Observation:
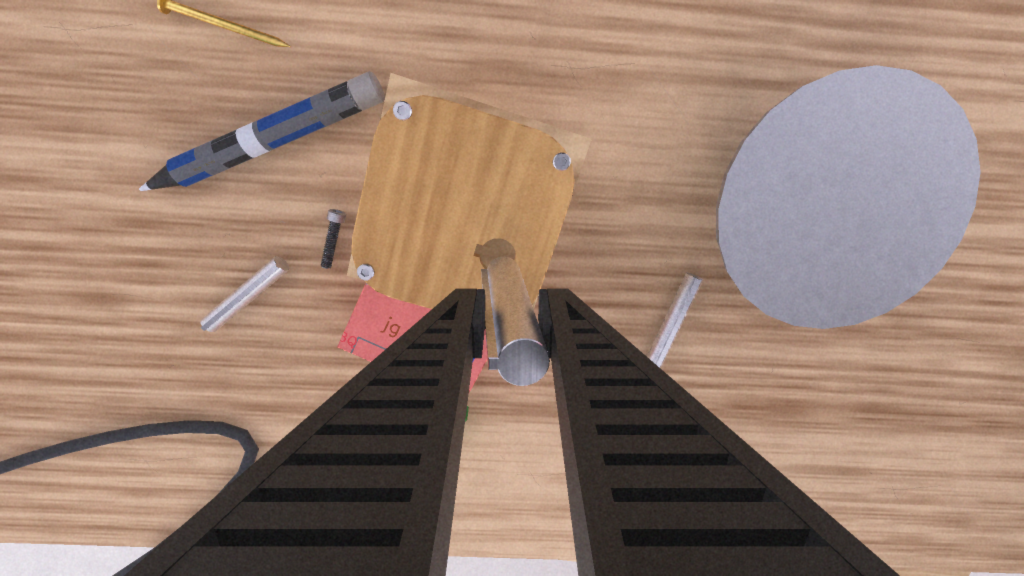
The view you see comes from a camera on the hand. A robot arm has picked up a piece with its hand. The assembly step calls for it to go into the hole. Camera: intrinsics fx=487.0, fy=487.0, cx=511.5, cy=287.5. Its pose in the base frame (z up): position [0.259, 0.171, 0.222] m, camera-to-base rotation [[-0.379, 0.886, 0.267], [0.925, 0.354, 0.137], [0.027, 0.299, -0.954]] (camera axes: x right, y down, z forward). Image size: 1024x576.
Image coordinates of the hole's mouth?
[497, 256]

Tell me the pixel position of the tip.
[503, 272]

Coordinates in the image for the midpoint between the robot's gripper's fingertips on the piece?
[511, 304]

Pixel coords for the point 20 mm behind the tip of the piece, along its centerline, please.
[509, 300]

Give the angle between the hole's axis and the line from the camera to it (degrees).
14

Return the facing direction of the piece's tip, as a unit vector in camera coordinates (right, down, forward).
[-0.08, -0.33, 0.94]

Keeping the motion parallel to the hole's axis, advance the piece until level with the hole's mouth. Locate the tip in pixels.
[503, 266]

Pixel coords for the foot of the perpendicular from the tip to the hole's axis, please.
[497, 262]

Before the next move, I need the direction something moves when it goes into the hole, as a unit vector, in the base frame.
[0.00, 0.00, -1.00]

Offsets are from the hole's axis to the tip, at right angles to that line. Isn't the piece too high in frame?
No

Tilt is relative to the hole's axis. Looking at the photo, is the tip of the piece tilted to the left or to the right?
To the left.

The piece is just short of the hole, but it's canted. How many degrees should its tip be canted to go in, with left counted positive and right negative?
-3°

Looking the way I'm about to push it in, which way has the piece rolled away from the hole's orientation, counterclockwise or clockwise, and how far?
Counterclockwise, 17°.

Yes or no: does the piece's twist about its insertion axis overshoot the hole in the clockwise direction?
No

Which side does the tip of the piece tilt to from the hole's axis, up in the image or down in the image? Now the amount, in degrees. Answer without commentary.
2 degrees up

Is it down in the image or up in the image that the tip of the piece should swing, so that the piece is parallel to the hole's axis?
Down

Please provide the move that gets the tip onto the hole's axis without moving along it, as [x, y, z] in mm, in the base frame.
[-2.0, -2.3, 0.0]

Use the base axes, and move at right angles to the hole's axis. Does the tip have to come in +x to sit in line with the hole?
No

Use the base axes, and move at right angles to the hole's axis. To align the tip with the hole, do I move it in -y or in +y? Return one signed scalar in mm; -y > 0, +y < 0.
2.3

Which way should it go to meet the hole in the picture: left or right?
Left

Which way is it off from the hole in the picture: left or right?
Right

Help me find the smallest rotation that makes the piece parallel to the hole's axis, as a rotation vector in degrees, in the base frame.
[4, 0, 0]

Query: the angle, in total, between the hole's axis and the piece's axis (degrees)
4
